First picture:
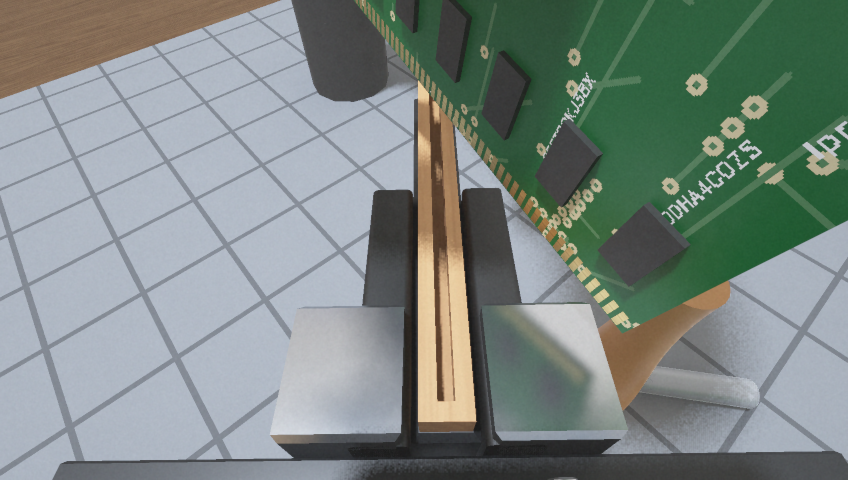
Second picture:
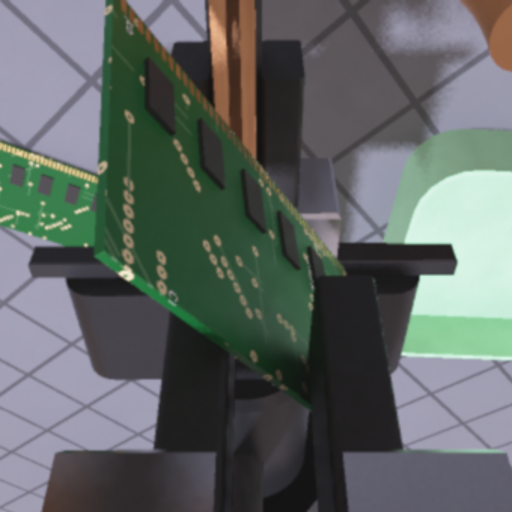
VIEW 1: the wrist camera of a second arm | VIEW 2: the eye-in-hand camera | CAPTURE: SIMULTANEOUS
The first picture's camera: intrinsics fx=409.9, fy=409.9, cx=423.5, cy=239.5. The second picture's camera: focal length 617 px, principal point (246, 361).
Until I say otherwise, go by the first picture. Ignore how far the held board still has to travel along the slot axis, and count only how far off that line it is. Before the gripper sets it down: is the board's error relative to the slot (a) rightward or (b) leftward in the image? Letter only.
a
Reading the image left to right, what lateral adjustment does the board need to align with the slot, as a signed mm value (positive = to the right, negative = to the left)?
-4.6 mm
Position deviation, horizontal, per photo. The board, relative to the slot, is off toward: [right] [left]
Right
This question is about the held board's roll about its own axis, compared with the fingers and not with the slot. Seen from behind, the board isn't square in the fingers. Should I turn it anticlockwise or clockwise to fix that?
clockwise
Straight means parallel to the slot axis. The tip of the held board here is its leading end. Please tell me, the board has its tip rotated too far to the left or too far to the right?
Too far to the left.
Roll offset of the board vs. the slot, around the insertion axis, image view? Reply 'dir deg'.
ccw 31.2
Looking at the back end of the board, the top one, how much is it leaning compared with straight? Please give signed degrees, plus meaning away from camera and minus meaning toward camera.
-9.3°
